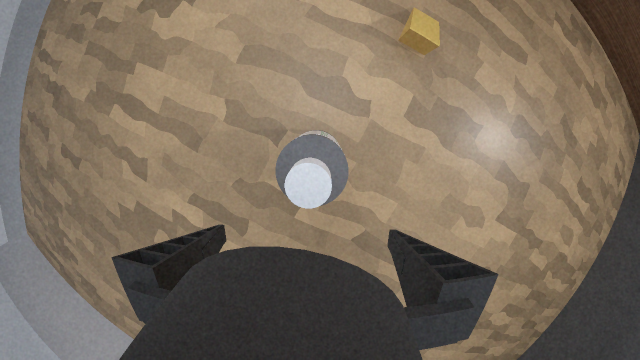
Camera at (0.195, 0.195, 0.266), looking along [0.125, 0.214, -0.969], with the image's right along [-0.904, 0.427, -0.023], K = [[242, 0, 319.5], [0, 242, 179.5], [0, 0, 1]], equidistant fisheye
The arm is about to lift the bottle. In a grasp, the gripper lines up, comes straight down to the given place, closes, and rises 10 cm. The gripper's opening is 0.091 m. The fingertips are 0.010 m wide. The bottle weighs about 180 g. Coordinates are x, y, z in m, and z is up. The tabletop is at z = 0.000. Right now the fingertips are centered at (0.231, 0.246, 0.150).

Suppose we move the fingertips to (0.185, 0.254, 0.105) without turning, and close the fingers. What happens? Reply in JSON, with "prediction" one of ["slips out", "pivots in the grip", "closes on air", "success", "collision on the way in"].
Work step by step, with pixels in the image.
Open fingertips: (309, 190) and (432, 191)
Their height above the table: 0.105 m
Way in: a finger hits the bottle at (306, 193).
Answer: {"prediction": "collision on the way in"}
